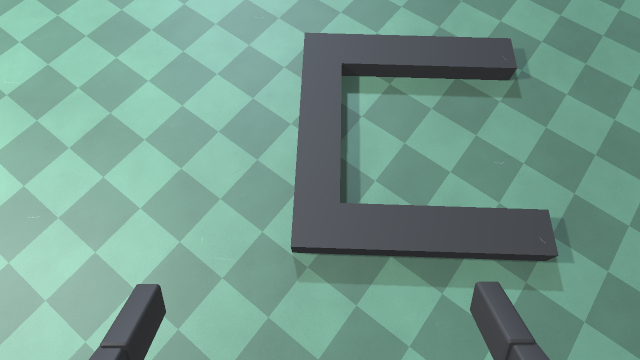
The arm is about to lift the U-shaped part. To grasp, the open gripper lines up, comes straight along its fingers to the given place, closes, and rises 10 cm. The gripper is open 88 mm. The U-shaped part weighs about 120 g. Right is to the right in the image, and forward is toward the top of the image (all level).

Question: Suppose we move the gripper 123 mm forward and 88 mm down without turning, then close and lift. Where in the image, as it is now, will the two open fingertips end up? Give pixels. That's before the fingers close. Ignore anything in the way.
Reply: (248, 112) and (390, 111)

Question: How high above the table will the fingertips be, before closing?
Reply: 15 mm

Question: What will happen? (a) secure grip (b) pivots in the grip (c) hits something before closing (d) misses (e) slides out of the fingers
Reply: a
